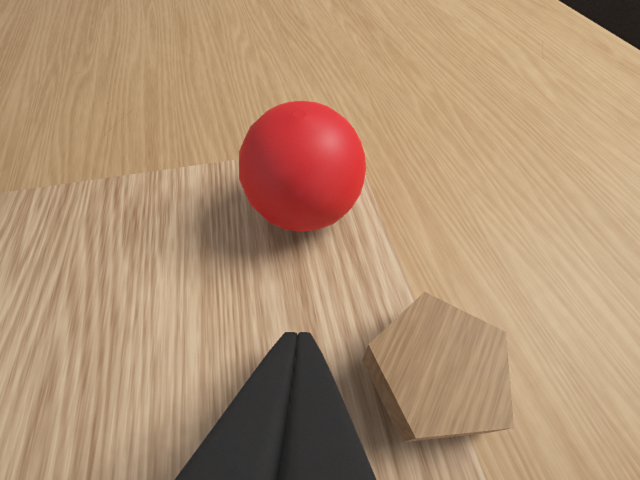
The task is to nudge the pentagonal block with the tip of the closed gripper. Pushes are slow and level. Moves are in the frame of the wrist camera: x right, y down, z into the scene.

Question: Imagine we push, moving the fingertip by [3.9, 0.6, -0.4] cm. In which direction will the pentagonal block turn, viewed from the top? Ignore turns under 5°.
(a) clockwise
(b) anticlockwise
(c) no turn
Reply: c

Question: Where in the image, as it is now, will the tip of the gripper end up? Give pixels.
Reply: [387, 358]
